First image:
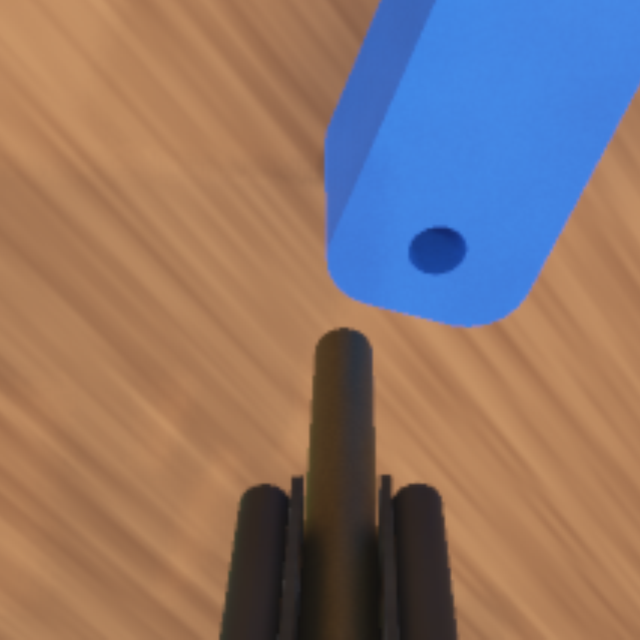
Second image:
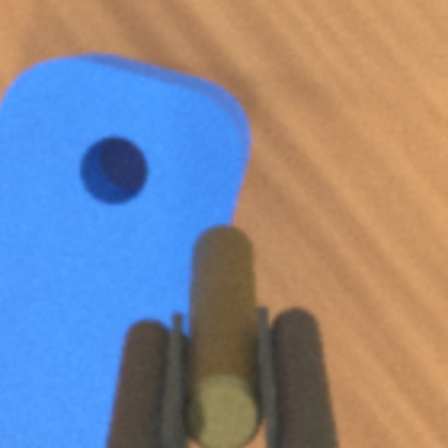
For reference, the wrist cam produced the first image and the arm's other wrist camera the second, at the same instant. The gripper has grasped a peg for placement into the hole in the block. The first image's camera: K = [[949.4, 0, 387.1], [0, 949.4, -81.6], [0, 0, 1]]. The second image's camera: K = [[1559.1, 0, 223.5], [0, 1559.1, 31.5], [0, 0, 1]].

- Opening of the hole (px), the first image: x=437, y=250
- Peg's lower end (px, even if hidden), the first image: x=343, y=350
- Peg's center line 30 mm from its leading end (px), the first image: x=340, y=572
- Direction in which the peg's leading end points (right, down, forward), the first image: [-0.03, -0.19, 0.98]
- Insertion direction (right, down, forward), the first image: [-0.07, -0.36, 0.93]
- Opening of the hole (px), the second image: x=114, y=170
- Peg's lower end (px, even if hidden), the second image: x=222, y=252
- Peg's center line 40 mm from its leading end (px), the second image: x=222, y=405
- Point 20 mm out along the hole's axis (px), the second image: x=91, y=188
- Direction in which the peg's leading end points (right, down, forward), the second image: [0.00, -0.18, 0.98]
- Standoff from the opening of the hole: 25 mm
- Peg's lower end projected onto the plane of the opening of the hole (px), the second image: x=234, y=222
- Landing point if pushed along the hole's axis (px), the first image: x=338, y=211

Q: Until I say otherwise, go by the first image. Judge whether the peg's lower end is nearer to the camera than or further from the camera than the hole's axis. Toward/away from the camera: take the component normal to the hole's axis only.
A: Nearer

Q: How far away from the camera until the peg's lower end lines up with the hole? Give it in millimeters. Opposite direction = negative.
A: 9

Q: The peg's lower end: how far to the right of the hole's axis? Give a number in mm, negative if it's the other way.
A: -14

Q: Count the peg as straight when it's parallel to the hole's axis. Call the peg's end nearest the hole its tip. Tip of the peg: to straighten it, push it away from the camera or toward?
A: Toward

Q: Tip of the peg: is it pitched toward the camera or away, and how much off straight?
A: Away, 10°

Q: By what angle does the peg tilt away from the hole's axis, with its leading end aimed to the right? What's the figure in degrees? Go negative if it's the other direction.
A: 1

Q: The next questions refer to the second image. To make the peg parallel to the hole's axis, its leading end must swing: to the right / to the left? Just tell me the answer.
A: Right

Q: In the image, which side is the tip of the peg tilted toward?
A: Left
